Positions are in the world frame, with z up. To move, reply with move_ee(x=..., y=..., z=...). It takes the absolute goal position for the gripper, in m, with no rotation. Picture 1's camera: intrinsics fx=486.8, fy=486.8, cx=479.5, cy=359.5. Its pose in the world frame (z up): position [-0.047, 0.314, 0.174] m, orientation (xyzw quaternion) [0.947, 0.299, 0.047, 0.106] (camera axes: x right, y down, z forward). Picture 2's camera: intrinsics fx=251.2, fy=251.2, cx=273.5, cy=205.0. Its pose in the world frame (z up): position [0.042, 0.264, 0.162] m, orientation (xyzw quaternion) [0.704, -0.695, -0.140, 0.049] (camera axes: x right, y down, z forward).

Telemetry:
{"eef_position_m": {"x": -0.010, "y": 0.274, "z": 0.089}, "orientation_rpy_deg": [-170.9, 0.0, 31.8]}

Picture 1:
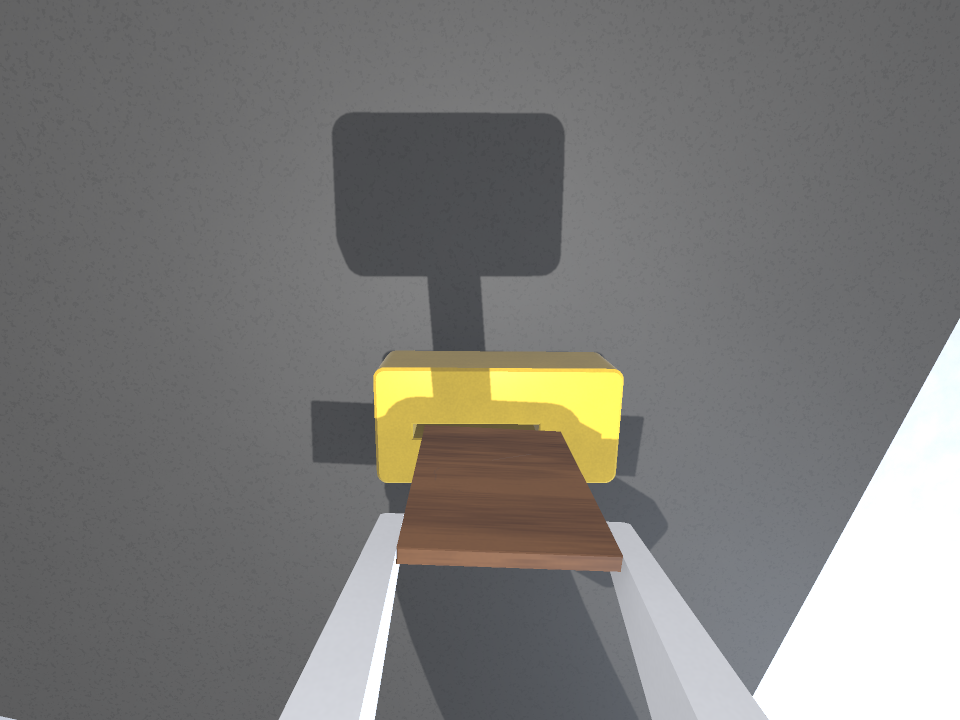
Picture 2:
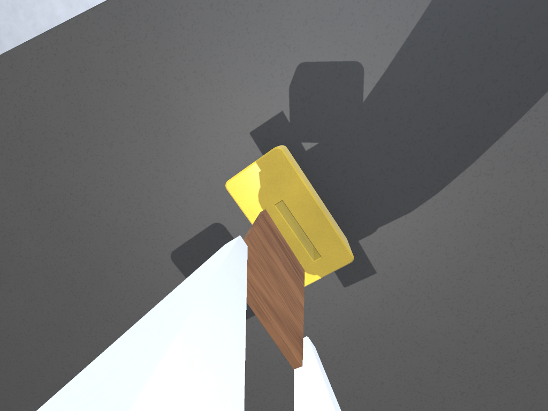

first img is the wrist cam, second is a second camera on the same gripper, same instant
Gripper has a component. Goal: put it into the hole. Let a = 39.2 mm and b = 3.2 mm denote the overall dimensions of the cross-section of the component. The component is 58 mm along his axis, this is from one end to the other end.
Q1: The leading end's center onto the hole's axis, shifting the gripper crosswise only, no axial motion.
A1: move_ee(x=-0.010, y=0.267, z=0.089)

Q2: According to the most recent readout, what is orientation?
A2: [-170.9, 0.0, 31.8]
